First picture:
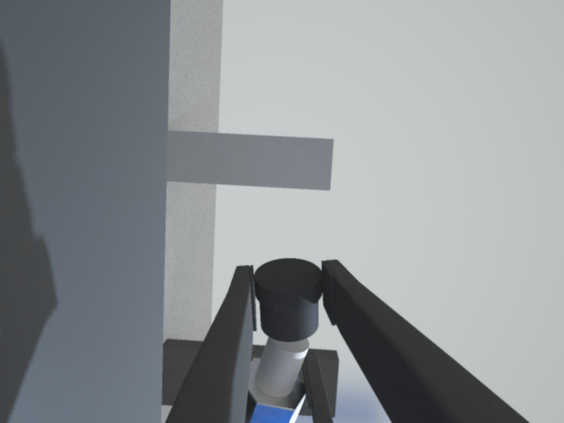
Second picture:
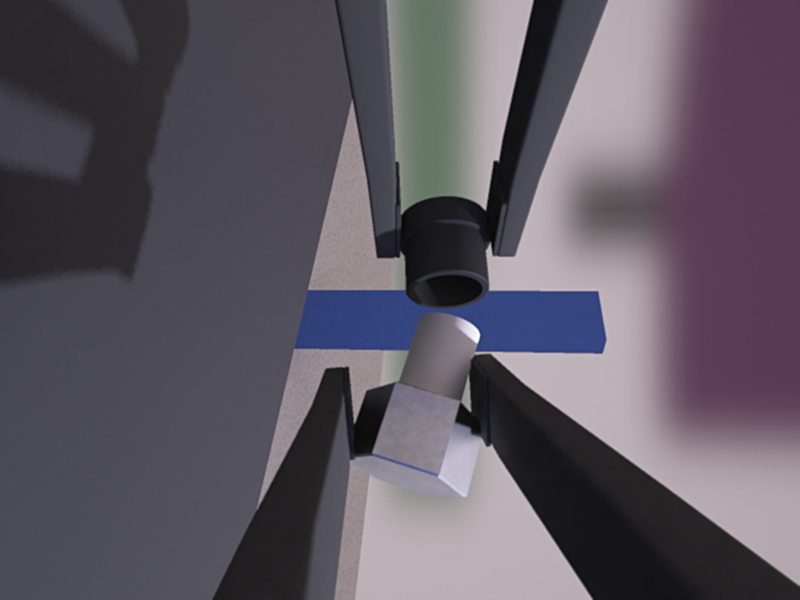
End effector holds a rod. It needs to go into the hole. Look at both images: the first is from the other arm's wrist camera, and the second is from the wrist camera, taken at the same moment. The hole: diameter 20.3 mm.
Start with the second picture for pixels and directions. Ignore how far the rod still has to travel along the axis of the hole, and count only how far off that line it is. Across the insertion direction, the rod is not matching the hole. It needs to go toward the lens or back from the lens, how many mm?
Toward the lens, 3 mm.

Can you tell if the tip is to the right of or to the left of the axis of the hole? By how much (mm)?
0 mm

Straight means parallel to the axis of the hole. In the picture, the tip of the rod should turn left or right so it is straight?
left

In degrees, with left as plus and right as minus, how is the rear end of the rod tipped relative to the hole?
+19°

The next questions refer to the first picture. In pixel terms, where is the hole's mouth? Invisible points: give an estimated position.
[289, 324]

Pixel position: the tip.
[289, 338]

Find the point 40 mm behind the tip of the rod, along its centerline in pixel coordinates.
[264, 407]

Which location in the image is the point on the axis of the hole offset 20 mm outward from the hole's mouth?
[290, 362]

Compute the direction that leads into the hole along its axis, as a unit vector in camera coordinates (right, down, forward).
[-0.04, -0.93, -0.37]

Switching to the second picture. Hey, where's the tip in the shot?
[448, 328]

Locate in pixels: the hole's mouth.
[447, 291]

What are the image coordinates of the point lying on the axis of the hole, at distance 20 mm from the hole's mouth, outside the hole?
[451, 356]

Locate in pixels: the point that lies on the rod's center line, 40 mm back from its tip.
[408, 462]

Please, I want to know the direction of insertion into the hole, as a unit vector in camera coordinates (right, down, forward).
[-0.02, -0.90, 0.44]

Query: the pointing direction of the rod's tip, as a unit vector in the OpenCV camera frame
[0.30, -0.85, 0.42]

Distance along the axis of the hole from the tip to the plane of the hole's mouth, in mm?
10 mm

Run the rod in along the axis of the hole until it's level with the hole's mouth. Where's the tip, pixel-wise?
[446, 296]

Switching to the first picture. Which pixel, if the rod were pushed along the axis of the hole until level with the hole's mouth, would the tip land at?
[289, 319]

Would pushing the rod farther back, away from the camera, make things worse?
Yes

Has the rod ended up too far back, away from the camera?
Yes
